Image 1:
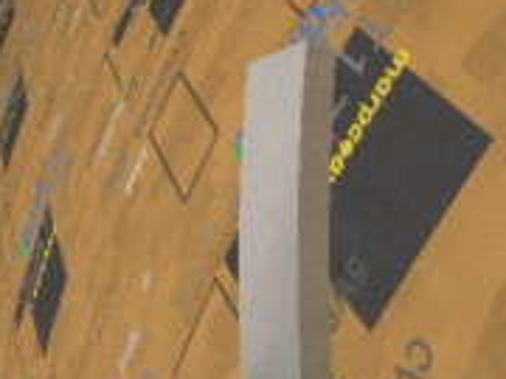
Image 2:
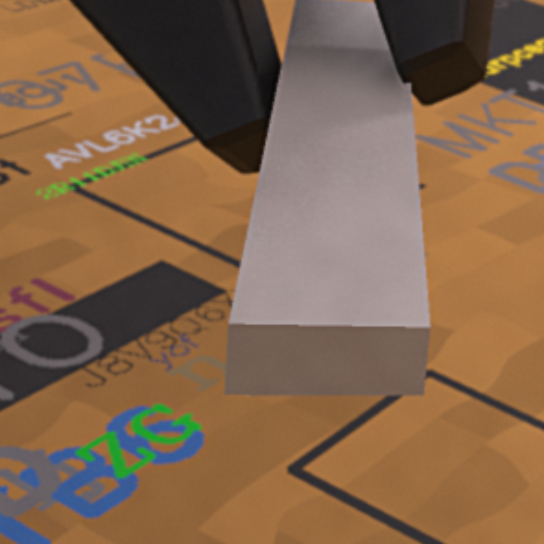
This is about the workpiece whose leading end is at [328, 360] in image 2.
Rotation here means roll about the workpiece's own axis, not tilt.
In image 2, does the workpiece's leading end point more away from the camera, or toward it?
Toward

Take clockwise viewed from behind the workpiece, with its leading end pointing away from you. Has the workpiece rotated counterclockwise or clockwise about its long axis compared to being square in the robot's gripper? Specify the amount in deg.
Counterclockwise, 28°
